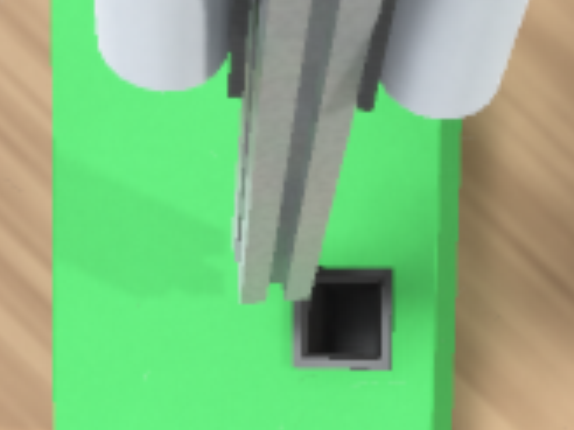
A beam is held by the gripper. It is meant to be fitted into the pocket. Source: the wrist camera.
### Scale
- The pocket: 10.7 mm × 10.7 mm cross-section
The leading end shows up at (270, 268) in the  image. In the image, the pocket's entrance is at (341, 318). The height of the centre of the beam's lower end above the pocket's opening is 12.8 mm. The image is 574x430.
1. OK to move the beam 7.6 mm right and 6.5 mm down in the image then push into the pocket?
Not yet. Tilt the beam's tail end 18° left and 15° down in the image, pivoting on its leading end. Twist it 10° clockwise, as seen from its tail end. Then make that move, and push it straight in.
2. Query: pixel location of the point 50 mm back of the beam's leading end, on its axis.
(295, 104)
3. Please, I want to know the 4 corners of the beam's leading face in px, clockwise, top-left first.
(232, 238), (300, 233), (309, 298), (240, 304)
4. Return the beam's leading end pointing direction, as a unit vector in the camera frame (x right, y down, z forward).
[-0.14, 0.15, 0.98]
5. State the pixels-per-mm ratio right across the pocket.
6.4
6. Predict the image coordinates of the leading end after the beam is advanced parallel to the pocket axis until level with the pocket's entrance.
(292, 276)
